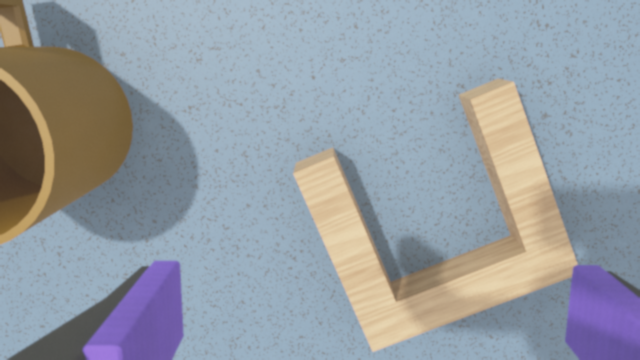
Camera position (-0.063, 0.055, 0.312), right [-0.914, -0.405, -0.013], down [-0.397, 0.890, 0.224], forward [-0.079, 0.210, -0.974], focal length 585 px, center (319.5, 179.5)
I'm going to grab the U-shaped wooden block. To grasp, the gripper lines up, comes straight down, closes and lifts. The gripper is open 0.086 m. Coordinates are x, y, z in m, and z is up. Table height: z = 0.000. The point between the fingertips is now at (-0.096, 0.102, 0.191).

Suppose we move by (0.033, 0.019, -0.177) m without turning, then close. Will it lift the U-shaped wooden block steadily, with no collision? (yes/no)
no

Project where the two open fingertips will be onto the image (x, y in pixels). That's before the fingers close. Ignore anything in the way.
(192, 162) and (357, 164)

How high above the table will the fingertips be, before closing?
0.014 m
